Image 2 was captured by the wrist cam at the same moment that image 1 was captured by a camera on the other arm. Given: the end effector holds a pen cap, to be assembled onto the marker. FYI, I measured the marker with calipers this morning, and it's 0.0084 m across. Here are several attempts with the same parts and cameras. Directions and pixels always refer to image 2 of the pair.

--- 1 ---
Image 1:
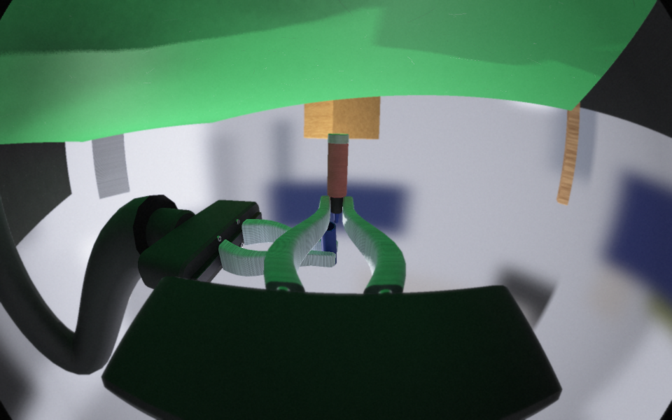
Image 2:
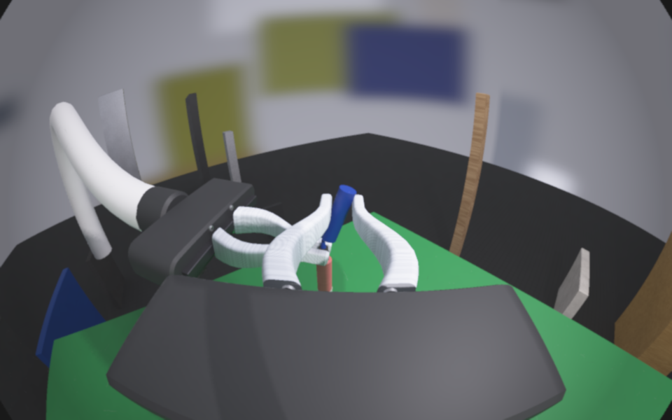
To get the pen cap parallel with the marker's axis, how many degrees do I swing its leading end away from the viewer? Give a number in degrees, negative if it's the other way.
-1
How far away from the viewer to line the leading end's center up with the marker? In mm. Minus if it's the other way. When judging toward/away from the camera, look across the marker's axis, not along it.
6.6
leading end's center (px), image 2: [328, 238]
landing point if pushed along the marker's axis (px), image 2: [328, 244]
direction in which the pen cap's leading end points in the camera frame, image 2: [-0.33, 0.83, 0.46]

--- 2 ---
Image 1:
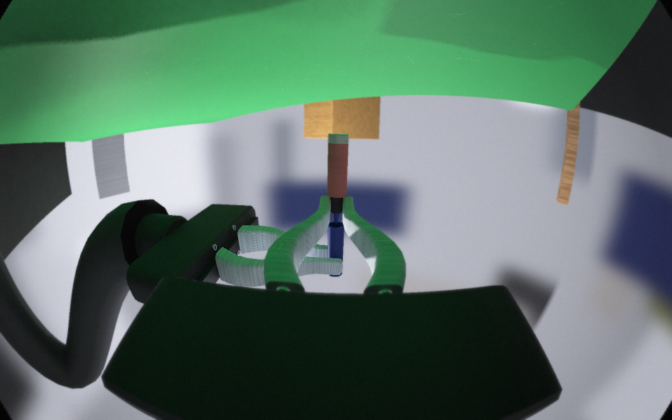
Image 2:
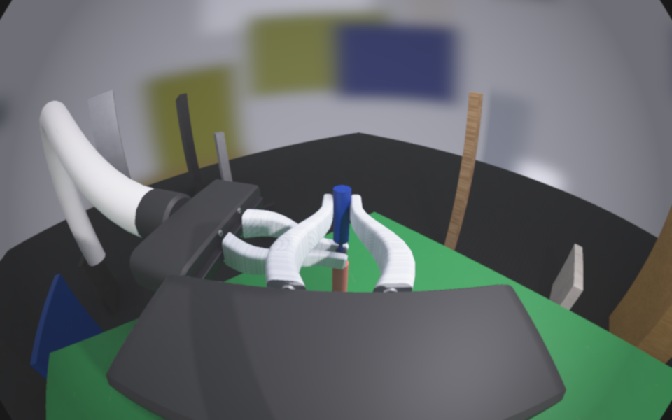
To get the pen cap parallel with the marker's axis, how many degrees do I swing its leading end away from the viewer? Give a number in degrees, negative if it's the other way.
0
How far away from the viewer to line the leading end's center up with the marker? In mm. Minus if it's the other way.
0.0
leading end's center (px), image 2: [340, 240]
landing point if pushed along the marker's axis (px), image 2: [340, 241]
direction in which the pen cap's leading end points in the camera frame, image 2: [-0.01, 0.88, 0.48]

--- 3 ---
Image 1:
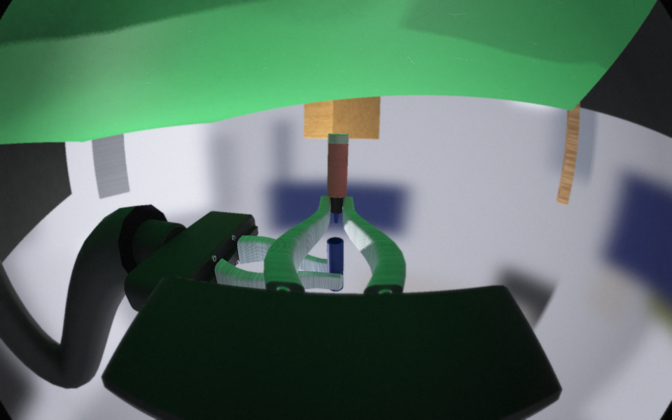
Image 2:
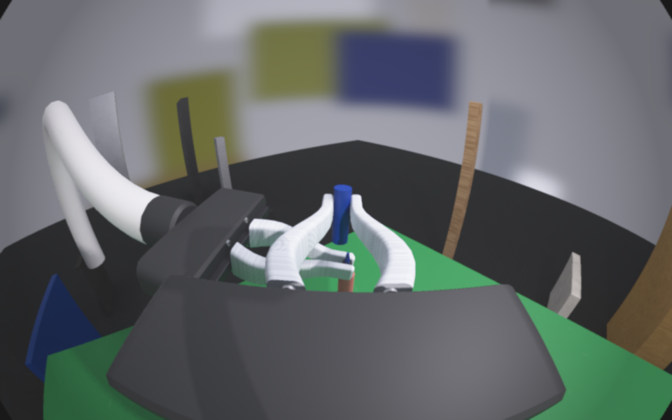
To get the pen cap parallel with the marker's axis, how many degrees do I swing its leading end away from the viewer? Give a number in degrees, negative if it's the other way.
2
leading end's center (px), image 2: [339, 241]
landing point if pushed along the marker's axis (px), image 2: [339, 253]
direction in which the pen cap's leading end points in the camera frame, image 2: [-0.05, 0.90, 0.42]

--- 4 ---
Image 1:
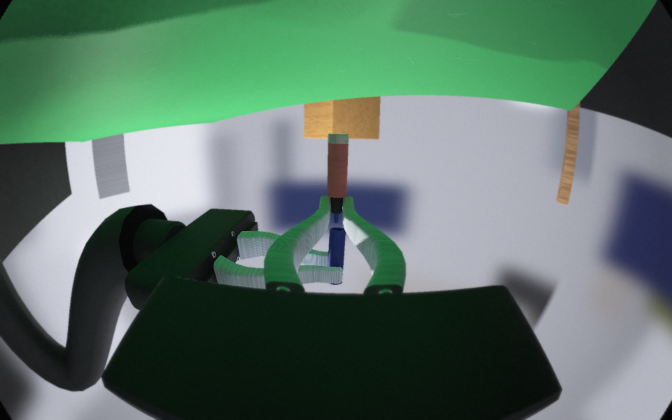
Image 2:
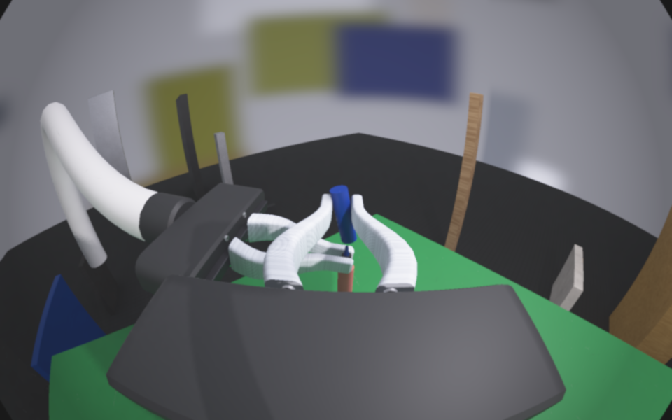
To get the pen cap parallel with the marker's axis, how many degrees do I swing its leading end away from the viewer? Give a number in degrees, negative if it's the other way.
-2
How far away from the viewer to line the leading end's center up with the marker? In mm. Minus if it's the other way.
-1.3
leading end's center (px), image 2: [349, 239]
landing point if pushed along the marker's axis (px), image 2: [348, 245]
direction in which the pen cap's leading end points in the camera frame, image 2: [0.20, 0.86, 0.48]

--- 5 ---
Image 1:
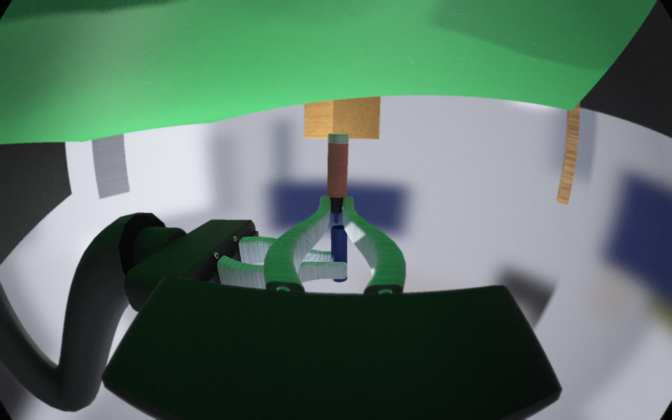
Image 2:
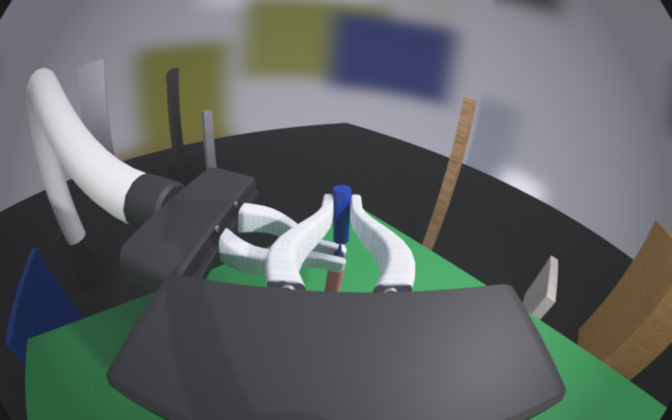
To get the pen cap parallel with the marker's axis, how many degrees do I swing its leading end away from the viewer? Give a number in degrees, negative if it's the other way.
2
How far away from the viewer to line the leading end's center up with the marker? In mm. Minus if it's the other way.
-2.0
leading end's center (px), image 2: [340, 240]
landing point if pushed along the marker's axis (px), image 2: [340, 243]
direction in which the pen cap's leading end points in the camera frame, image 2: [-0.01, 0.88, 0.48]
